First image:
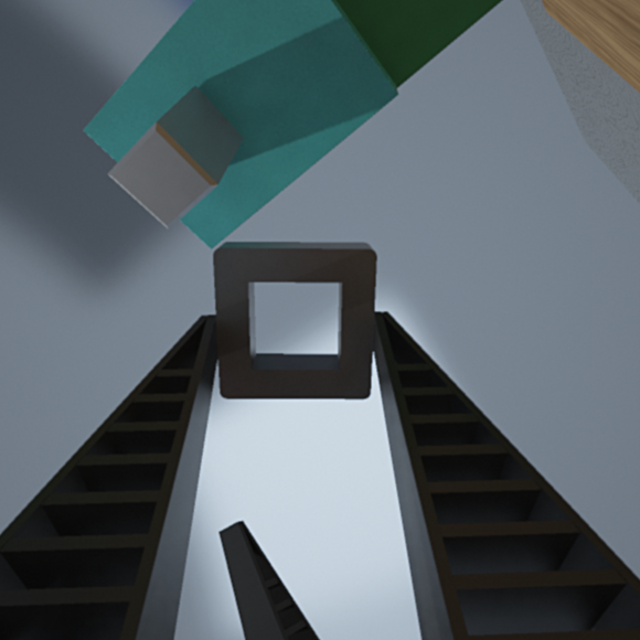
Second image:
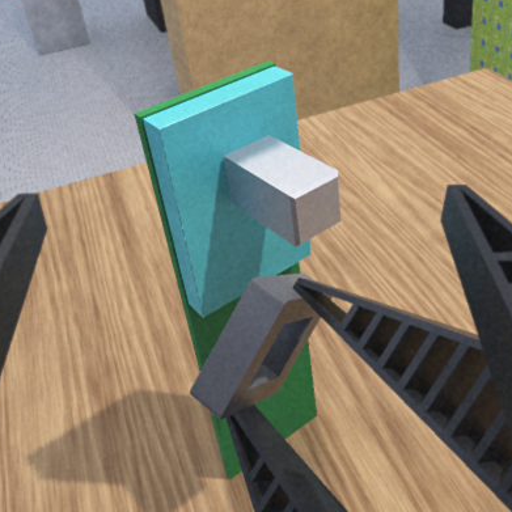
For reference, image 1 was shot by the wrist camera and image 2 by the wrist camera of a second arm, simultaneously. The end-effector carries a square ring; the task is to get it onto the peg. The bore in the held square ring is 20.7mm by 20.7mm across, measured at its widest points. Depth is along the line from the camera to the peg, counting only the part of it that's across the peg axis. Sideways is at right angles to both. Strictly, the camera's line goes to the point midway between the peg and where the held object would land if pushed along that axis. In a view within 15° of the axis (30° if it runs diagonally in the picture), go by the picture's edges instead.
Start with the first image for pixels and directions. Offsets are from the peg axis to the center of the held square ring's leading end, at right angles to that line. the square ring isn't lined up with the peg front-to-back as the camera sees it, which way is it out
back, away from the camera
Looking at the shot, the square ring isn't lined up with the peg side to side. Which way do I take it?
Left
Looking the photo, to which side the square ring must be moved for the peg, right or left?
Left
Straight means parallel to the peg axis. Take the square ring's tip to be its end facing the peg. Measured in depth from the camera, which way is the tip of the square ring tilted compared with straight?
Away from the camera
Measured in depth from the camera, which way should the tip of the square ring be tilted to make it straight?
Toward the camera
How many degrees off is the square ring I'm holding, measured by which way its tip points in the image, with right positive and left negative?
5°
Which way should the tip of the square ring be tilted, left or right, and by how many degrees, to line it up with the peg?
Left, 5 degrees
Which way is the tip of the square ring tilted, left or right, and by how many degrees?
Right, 5 degrees
